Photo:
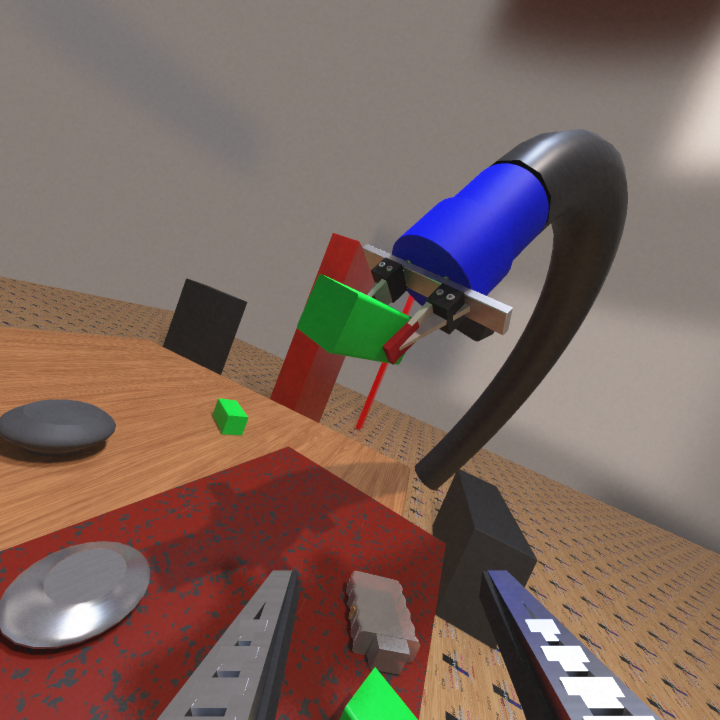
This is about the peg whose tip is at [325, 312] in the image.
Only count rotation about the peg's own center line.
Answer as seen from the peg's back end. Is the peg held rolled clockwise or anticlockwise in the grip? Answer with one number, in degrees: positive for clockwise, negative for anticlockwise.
+2
